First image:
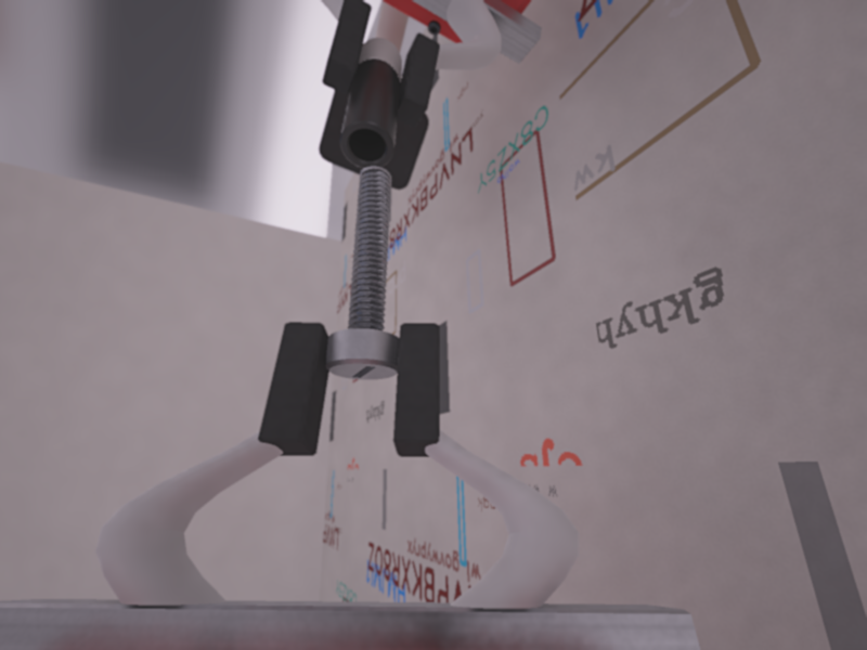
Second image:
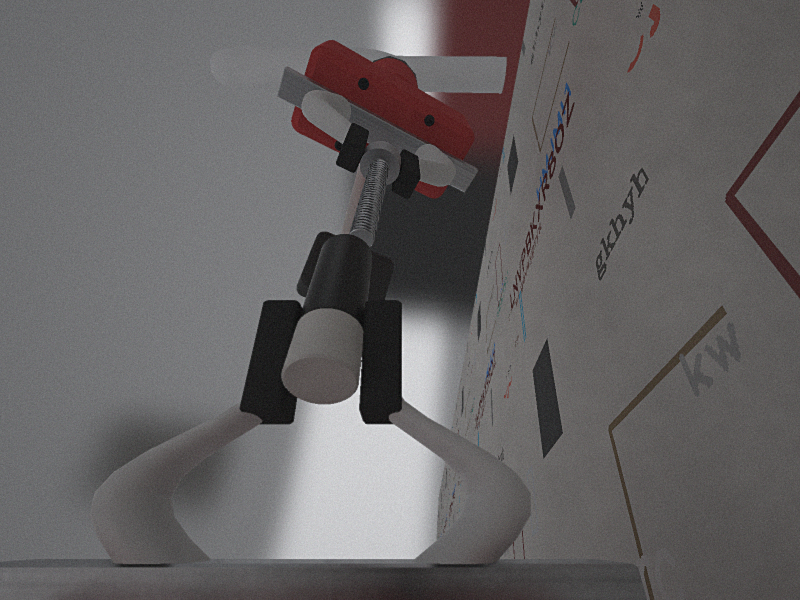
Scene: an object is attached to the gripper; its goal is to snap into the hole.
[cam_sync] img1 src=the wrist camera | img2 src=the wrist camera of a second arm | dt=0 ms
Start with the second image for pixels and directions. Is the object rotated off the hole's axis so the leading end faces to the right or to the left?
Left

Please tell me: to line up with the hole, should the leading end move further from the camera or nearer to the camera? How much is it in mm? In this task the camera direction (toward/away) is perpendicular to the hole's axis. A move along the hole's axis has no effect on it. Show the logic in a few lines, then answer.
Leading end at (361, 239), hole at (346, 256)
Gap along the axis ≈ 11.6 mm
Pushed straight in, it lands at (357, 260)
Its miss has a component of 1.7 px further from the camera
Scale that way ≈ 3.07 px/mm
Offset = 1.7 / 3.07 = 0.6 mm
=> 0.6 mm nearer

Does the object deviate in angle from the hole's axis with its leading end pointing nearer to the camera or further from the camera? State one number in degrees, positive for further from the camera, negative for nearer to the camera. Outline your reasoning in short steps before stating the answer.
Leading end at (361, 239)
30 mm back along its center line: (374, 186)
If it were straight, that would be at (367, 199)
The difference has a component of 15.2 px nearer to the camera
At about 2.66 px/mm, that's 15.2 / 2.66 = 5.7 mm
Its tail end leans asin(5.7 / 30) = 11° that way, so its leading end points further from the camera
=> 11

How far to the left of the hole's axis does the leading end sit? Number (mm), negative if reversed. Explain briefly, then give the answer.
Leading end at (361, 239), hole at (346, 256)
Gap along the axis ≈ 11.6 mm
Pushed straight in, it lands at (357, 260)
Its miss has a component of 11.4 px to the right
Scale that way ≈ 3.65 px/mm
Offset = 11.4 / 3.65 = 3.1 mm
=> -3.1
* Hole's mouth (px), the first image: (367, 147)
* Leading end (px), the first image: (375, 176)
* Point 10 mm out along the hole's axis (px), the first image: (363, 171)
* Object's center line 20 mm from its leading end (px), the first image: (371, 246)
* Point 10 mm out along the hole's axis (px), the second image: (350, 238)
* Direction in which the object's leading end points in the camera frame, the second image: [-0.10, 0.74, -0.67]
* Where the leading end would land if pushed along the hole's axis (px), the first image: (379, 147)

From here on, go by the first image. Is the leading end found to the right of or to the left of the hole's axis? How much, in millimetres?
3.1 mm right

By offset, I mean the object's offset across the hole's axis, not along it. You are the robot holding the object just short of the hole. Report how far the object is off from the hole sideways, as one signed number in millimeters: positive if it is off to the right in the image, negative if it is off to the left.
+3.1 mm
